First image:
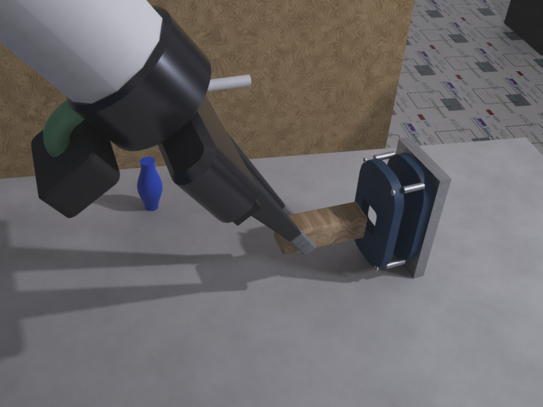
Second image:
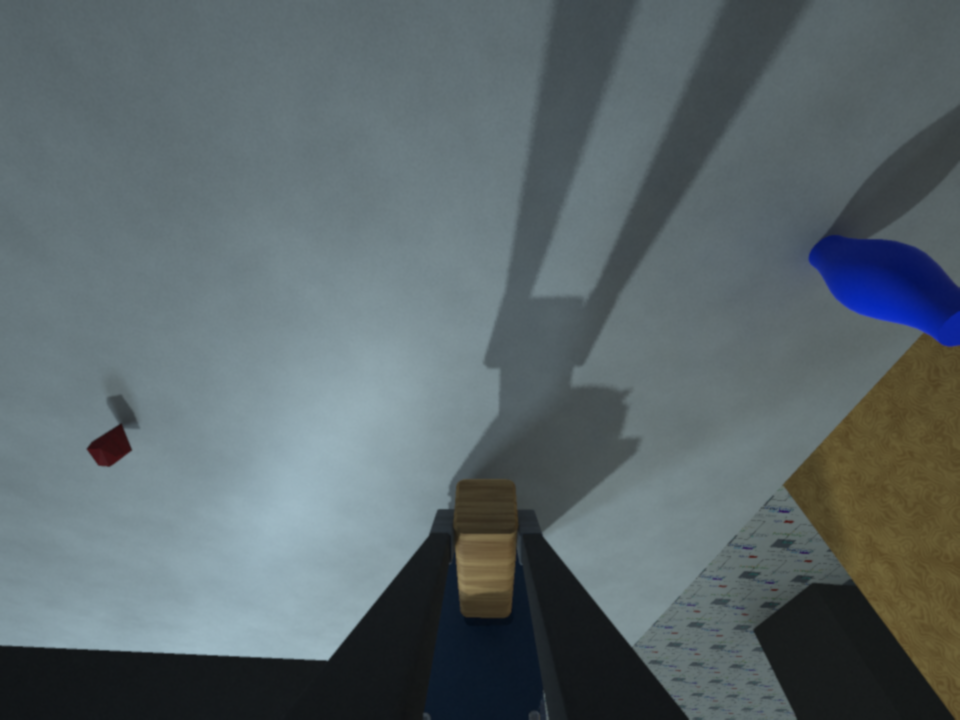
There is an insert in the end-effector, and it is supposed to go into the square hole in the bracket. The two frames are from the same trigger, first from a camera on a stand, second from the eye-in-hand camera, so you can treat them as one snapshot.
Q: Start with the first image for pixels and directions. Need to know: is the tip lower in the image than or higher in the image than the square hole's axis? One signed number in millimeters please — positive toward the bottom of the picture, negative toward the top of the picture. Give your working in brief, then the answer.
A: Tip at (359, 219), square hole at (367, 216)
Gap along the axis ≈ 7.6 mm
Pushed straight in, it lands at (368, 217)
Its miss has a component of 0.8 px toward the bottom of the picture
Scale that way ≈ 1.3 px/mm
Offset = 0.8 / 1.3 = 0.6 mm
=> 0.6

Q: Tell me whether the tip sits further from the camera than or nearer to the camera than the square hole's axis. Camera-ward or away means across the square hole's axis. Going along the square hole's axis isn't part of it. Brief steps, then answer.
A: The first image: tip at (359, 219), square hole at (367, 216)
The second image: tip at (485, 591), square hole at (488, 598)
Let g be the gap along the axis, d the offset away from the first image's camera, and s the offset downward in the first image
s ≈ 0.6 mm
In the first image it looks 6.4 mm out along the axis: 0.89 g + 0.45 d = 6.4
In the second image it looks -1.0 mm across the axis (right is positive): 0.71 d - 0.71 s = -1.0
Solving: g = 7.6 mm, d = -0.8 mm
=> Nearer
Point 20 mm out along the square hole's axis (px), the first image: (344, 222)
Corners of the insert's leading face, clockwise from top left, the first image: (356, 201), (367, 217), (363, 236), (352, 220)
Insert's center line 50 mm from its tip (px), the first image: (300, 232)
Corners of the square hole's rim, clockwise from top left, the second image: (464, 575), (510, 574), (514, 625), (463, 626)
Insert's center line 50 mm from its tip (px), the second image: (485, 529)
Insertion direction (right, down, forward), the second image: [0.03, 0.81, 0.58]
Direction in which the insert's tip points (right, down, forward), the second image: [0.01, 0.81, 0.59]
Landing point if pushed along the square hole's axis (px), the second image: (486, 599)
